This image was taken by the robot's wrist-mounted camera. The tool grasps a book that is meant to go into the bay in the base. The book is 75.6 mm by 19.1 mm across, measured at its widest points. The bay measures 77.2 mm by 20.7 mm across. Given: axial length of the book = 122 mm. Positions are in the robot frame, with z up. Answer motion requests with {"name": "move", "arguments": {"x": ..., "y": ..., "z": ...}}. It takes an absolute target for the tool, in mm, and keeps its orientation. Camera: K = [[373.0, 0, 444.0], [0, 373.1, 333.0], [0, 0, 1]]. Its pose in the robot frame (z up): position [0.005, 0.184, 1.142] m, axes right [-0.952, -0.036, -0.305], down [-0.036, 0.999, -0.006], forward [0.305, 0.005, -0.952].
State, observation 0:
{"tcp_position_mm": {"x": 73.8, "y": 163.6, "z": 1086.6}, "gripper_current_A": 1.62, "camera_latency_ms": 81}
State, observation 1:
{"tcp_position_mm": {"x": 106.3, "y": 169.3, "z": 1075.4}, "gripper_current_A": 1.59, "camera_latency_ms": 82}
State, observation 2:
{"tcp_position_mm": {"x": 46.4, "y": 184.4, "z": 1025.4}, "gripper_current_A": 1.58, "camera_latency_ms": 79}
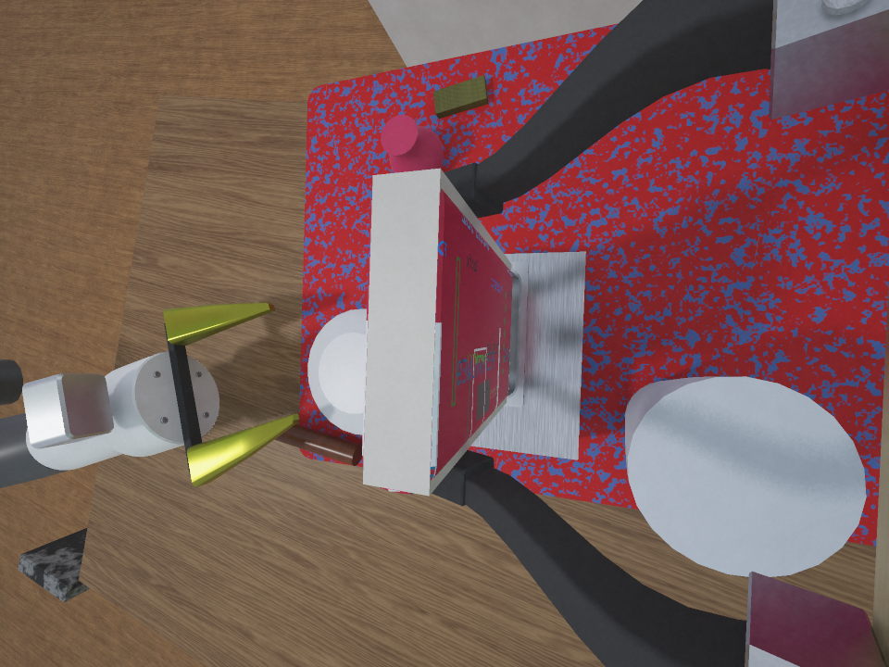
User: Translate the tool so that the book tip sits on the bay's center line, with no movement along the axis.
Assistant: {"name": "move", "arguments": {"x": 46.5, "y": 184.2, "z": 1025.4}}
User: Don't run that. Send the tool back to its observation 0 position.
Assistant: {"name": "move", "arguments": {"x": 73.8, "y": 163.6, "z": 1086.6}}
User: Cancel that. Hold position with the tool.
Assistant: {"name": "move", "arguments": {"x": 46.4, "y": 184.4, "z": 1025.4}}
